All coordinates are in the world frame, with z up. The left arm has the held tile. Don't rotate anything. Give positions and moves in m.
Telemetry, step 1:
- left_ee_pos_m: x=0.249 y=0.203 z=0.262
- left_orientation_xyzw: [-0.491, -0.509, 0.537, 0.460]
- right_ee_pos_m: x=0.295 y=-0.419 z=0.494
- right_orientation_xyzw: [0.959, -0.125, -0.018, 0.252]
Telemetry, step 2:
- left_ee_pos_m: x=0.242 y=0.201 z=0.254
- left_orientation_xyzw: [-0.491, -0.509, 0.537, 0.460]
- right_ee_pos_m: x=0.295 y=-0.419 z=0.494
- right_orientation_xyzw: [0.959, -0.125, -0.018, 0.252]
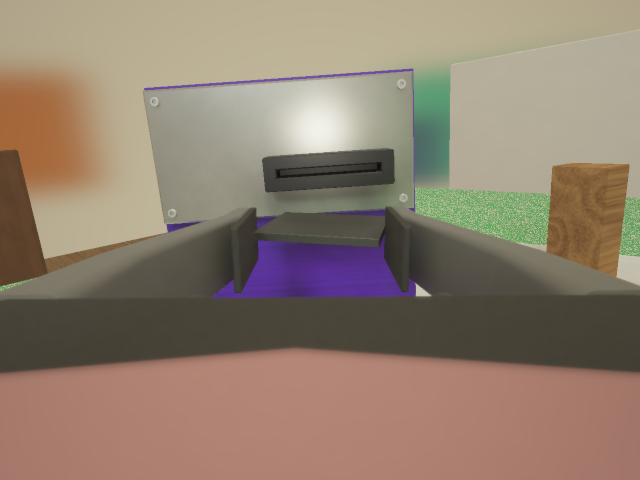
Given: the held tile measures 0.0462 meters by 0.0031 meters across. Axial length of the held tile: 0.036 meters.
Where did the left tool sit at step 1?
x=0.249 y=0.203 z=0.262
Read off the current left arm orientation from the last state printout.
[-0.491, -0.509, 0.537, 0.460]
